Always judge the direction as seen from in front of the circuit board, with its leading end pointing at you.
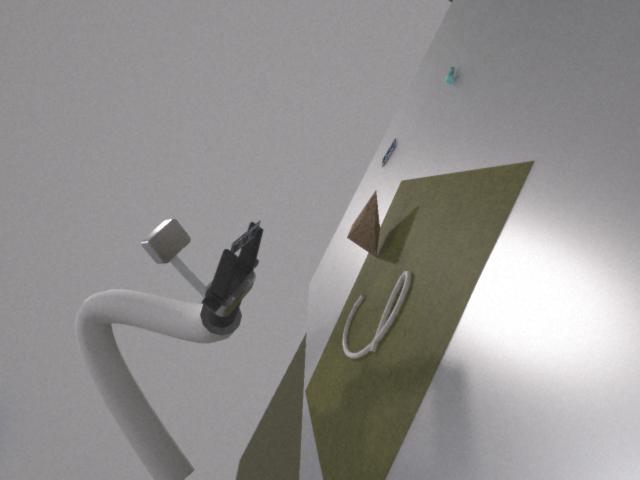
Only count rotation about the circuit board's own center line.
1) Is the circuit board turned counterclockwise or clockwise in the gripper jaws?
Clockwise
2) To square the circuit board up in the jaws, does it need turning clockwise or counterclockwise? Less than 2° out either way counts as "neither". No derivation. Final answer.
Counterclockwise
